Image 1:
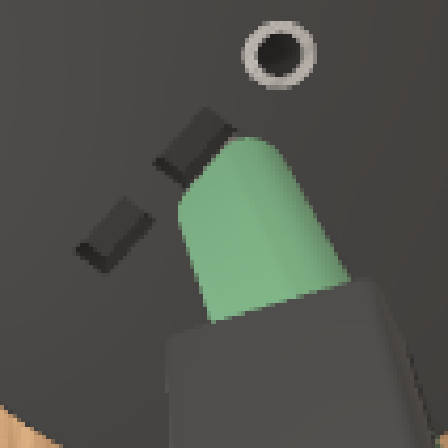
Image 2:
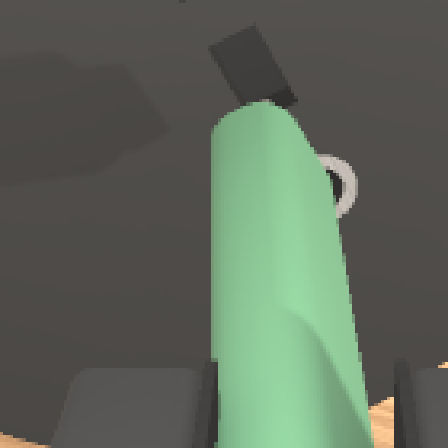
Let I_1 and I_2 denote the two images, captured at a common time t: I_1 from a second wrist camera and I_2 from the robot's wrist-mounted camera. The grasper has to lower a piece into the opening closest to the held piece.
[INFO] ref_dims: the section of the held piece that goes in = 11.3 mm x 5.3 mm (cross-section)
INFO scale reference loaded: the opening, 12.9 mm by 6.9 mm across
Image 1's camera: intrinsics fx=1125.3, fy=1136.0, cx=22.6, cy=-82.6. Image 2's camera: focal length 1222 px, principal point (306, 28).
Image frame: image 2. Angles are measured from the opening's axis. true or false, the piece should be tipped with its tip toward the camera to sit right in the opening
false
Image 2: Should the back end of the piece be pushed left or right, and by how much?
Right, 4°
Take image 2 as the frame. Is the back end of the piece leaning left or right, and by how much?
Left, 4°
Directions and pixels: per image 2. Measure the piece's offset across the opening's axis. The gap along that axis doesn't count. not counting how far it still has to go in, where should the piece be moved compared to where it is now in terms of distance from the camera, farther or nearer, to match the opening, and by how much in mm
nearer, 3 mm
